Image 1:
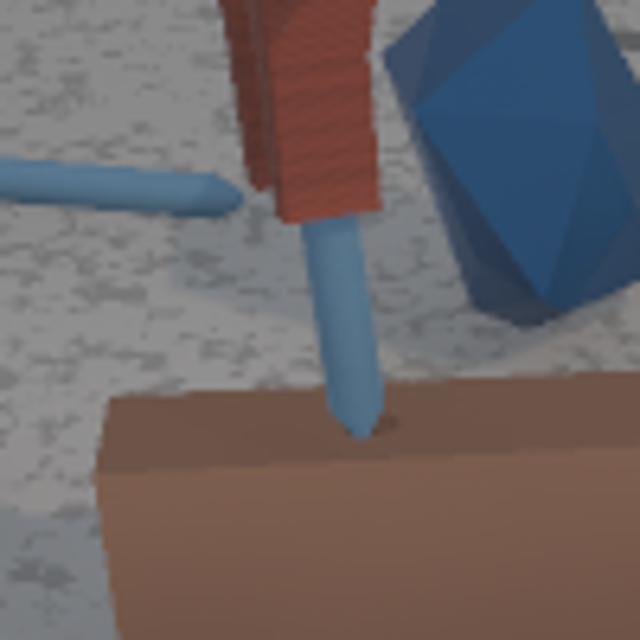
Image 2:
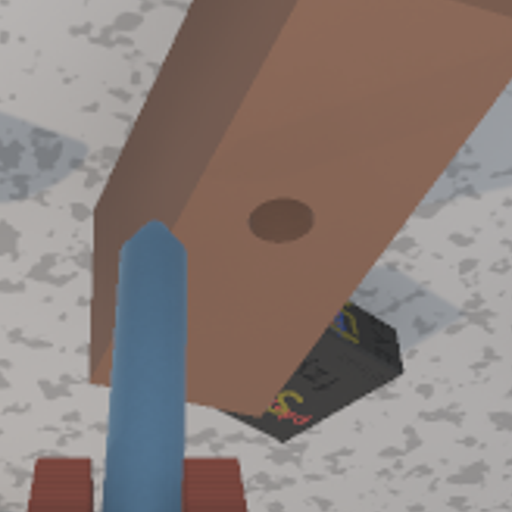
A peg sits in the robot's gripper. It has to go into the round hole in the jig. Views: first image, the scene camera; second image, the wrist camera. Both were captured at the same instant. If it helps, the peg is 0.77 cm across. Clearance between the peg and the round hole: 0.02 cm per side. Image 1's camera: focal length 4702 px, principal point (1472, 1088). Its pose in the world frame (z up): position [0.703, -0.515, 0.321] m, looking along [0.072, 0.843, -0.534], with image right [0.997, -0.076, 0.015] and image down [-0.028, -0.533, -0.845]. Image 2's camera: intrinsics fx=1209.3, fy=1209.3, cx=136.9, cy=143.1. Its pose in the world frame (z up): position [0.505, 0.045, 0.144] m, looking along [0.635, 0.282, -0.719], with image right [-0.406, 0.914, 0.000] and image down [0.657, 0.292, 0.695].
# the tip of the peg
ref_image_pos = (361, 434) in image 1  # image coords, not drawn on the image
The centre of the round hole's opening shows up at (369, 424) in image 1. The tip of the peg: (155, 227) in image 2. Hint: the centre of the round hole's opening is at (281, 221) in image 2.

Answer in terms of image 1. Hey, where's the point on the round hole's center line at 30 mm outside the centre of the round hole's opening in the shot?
(345, 223)
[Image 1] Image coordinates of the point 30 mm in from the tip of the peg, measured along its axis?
(331, 234)
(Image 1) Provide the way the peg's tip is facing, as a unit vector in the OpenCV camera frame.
[0.00, 0.81, 0.58]
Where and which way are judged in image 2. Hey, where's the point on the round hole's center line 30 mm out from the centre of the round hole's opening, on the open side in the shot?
(305, 431)
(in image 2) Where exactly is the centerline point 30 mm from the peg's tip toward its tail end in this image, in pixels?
(145, 446)
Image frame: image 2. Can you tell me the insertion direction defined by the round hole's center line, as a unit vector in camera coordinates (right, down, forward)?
[0.00, -0.70, 0.72]
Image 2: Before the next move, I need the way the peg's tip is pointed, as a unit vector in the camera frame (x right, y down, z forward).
[0.04, -0.67, 0.74]
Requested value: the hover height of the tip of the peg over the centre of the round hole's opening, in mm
5.8 mm
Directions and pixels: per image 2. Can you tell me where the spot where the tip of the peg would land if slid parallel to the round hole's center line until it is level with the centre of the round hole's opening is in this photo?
(154, 191)
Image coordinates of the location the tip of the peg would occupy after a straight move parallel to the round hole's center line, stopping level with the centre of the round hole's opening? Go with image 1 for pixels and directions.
(366, 473)
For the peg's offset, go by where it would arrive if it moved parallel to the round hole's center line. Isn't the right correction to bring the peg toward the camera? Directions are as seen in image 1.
No
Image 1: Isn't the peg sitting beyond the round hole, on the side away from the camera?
No
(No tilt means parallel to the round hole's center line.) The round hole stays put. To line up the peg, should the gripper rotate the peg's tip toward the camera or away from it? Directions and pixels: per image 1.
Rotate the tip 2.9° toward the camera.
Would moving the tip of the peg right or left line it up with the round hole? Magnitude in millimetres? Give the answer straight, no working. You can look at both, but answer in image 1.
Right, 1.3 mm
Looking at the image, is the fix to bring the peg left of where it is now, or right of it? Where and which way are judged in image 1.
The fix is to bring it right.
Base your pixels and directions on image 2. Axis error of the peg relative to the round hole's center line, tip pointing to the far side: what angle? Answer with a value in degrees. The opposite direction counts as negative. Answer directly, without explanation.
2.4
